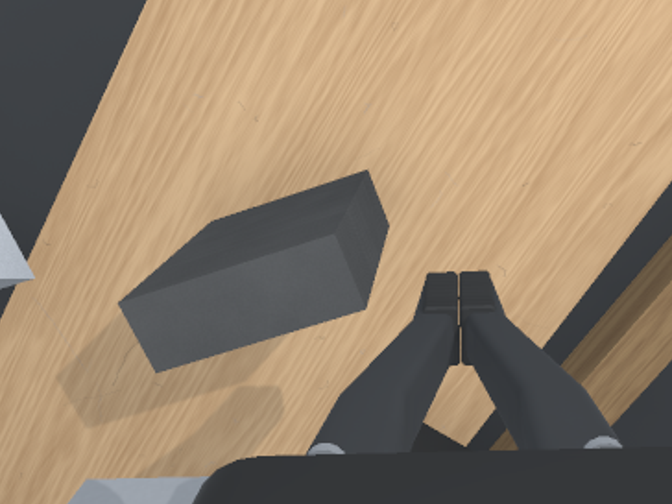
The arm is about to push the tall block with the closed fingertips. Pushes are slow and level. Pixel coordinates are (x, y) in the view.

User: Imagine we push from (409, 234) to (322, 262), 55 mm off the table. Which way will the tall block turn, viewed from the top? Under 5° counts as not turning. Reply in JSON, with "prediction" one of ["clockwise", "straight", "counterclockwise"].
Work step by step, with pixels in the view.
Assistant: In the view, it goes mostly left.
The center of mass is at (275, 258). Projected to the push's height, it's at (259, 281).
The push's line passes through the center of mass.
Pushing left, through the center of mass, slides it with almost no turn.
Answer: {"prediction": "straight"}
